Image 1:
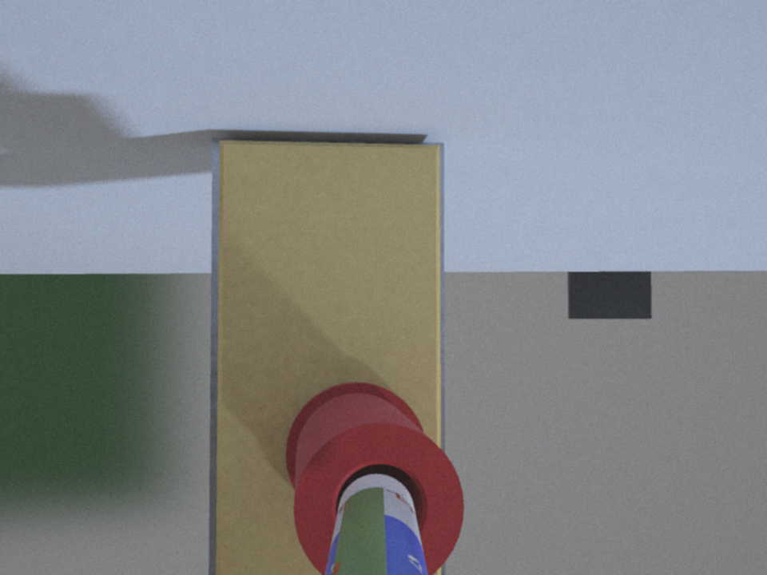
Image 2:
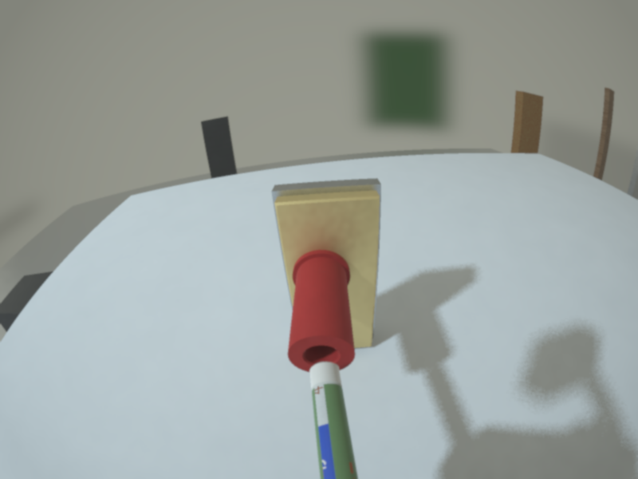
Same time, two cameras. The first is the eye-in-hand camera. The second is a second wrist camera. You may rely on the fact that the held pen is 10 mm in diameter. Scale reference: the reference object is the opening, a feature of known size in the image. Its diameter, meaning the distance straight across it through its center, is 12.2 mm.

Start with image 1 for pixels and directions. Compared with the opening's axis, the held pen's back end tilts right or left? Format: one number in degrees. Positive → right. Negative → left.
-5
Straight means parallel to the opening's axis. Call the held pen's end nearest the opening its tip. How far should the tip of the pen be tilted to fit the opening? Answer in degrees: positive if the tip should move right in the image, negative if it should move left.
-5°
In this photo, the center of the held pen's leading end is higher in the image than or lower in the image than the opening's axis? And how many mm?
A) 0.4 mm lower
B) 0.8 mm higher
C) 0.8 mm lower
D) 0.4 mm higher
B
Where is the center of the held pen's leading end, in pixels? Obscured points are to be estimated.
(376, 510)
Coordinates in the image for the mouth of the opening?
(379, 508)
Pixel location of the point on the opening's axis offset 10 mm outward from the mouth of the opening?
(387, 527)
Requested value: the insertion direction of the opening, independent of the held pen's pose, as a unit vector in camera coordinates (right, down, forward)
[-0.09, 0.04, 0.99]
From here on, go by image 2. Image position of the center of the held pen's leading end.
(324, 367)
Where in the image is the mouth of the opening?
(321, 356)
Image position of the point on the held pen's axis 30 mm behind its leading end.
(335, 449)
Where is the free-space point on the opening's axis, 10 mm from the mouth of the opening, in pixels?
(321, 380)
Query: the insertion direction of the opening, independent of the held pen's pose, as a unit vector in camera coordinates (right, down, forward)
[0.00, -0.48, 0.88]
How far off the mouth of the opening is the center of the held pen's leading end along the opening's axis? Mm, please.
4.4 mm
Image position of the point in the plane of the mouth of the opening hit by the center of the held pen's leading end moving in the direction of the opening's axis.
(324, 357)
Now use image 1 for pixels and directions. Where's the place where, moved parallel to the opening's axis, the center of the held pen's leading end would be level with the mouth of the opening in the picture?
(373, 502)
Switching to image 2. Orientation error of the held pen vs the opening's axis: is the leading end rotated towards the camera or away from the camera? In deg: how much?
0°
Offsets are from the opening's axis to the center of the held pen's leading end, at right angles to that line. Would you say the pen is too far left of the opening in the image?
No
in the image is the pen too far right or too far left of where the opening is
too far right
